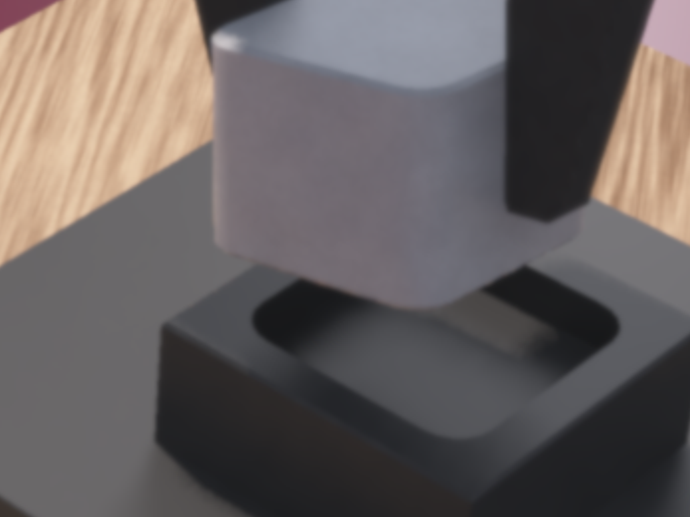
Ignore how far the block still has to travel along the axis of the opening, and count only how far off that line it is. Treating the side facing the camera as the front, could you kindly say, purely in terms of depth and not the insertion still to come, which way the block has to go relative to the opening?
Toward the back

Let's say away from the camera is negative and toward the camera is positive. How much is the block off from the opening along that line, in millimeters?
+3 mm

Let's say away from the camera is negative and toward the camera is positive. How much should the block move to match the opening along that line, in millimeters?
-3 mm

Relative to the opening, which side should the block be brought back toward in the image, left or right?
Right

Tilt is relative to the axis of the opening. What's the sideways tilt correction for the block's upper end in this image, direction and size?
Right, 5.2°

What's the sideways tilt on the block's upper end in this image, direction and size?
Left, 5.2°

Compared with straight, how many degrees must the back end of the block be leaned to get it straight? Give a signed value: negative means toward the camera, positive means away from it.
-12.0°

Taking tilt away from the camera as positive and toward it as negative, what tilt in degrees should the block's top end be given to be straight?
-12.0°

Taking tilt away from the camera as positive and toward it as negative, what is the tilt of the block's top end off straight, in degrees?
+12.0°
